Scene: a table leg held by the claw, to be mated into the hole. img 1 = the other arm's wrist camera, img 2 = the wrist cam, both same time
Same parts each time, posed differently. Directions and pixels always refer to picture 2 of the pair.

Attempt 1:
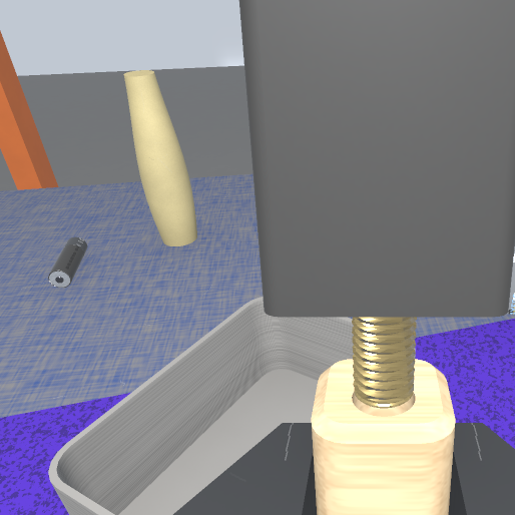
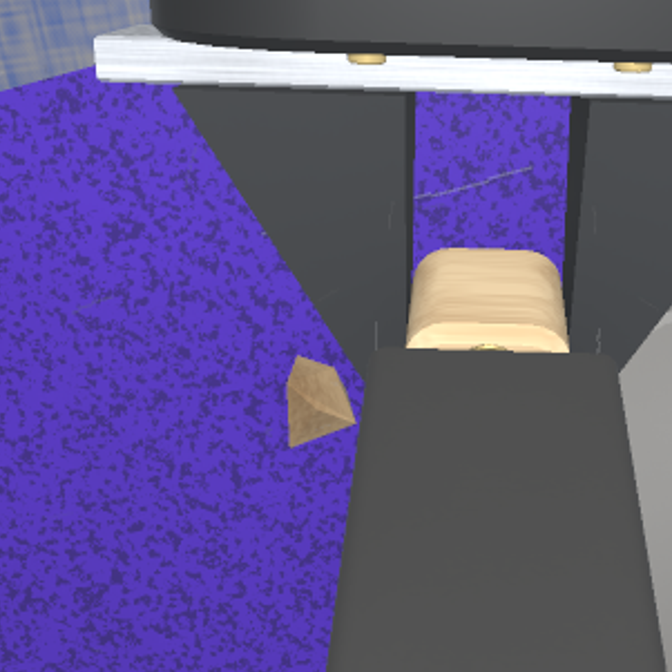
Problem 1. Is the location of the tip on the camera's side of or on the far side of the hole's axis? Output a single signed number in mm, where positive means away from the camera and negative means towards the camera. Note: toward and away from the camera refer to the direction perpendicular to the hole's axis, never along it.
-5

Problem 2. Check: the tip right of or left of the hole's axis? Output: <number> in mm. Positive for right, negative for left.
0

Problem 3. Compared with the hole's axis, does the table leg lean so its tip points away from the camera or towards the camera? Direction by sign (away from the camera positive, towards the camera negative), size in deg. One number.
0
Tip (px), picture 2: (488, 373)
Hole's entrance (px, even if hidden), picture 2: (486, 388)

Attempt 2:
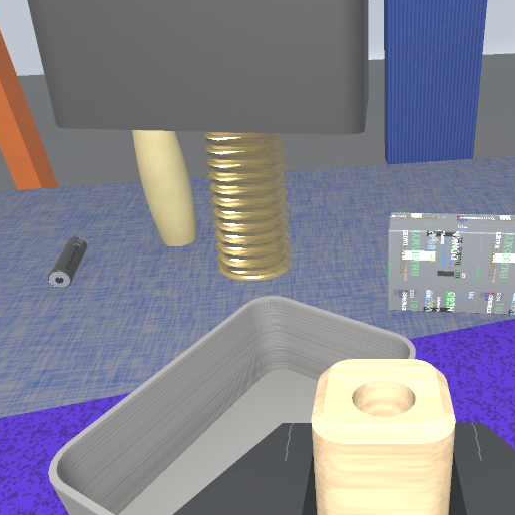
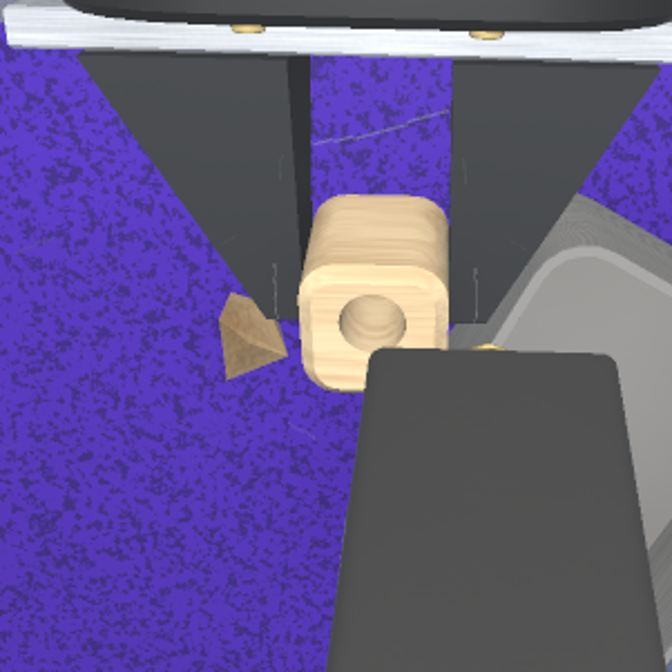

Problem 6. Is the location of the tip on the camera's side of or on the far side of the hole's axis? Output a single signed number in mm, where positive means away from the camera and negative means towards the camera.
-9

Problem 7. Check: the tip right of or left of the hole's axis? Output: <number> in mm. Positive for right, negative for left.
18

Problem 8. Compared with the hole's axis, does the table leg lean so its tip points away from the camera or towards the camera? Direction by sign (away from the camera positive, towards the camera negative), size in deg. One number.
3
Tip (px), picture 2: (488, 373)
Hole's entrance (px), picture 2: (372, 323)

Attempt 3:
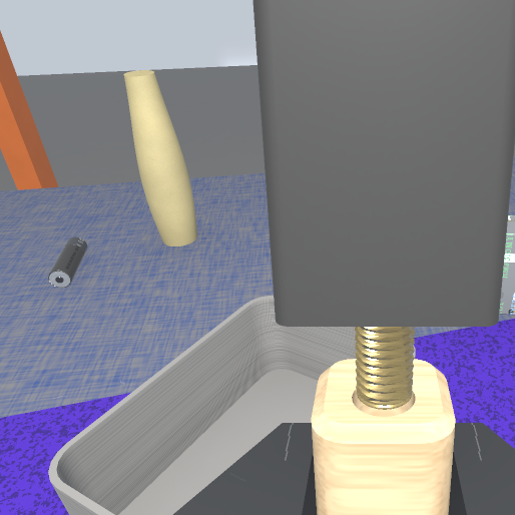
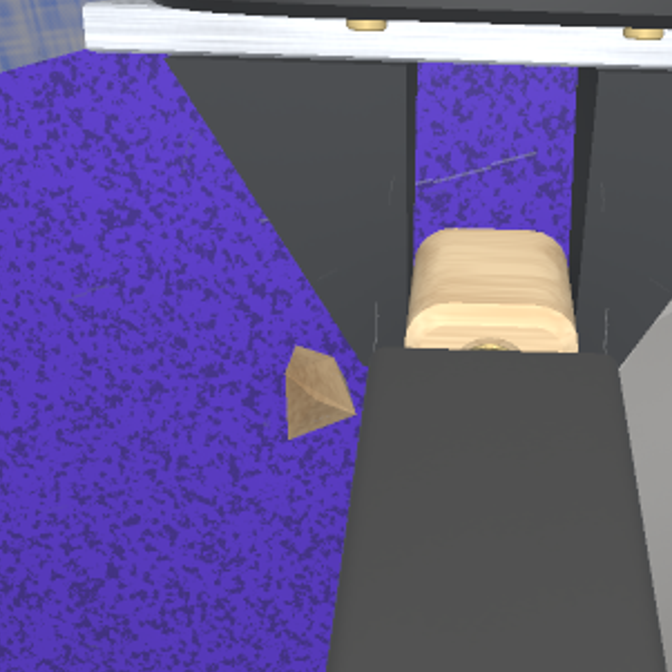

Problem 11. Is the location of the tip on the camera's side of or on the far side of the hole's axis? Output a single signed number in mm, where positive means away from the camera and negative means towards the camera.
0

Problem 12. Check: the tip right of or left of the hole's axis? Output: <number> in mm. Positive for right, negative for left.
0

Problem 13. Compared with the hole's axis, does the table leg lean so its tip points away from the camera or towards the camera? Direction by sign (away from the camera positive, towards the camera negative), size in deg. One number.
0
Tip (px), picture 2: (489, 372)
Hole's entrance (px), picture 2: (489, 372)

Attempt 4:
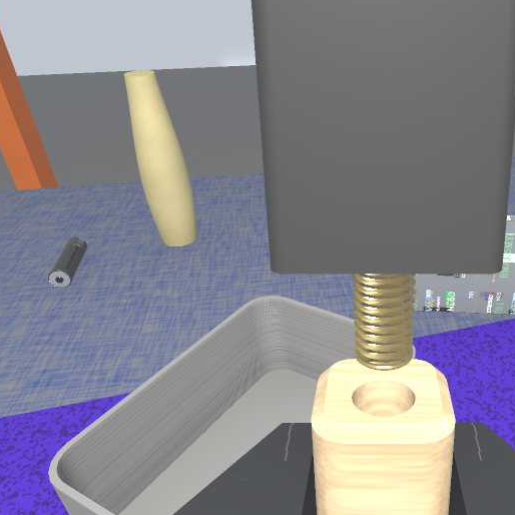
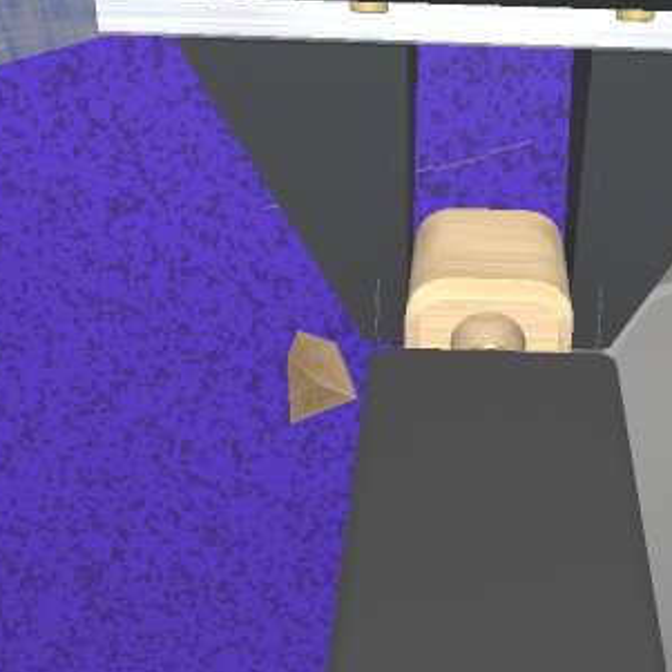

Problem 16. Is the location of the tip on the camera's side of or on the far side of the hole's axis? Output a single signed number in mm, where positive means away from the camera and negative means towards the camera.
0

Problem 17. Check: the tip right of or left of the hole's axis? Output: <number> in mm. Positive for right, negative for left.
0

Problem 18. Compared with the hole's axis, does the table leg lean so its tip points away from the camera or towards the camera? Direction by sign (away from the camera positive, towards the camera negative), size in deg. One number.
0
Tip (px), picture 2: (488, 373)
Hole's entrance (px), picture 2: (487, 345)

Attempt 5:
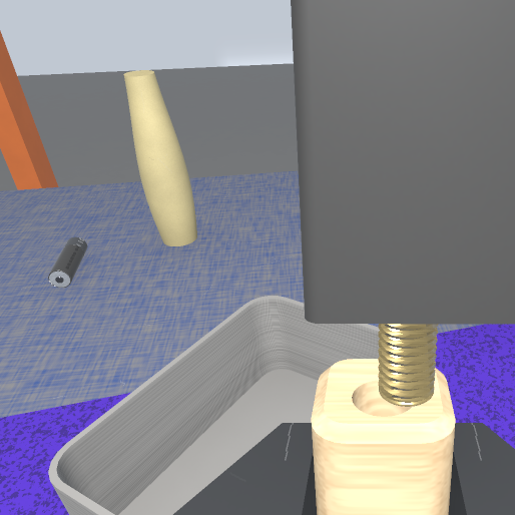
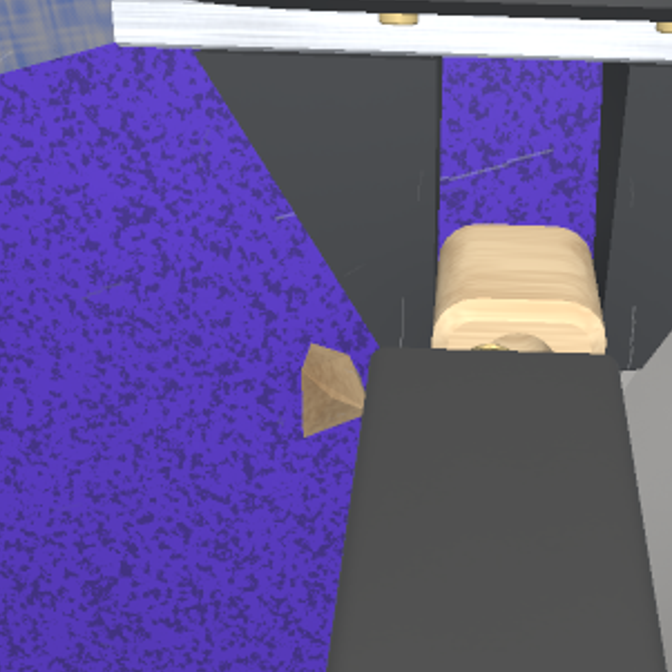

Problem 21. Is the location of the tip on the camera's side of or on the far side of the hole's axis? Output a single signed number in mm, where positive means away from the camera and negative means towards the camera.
0

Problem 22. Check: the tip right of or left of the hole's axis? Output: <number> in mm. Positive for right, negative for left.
-4

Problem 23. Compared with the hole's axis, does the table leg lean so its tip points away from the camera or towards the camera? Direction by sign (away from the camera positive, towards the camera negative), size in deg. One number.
0
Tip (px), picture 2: (489, 373)
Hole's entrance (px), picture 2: (517, 367)
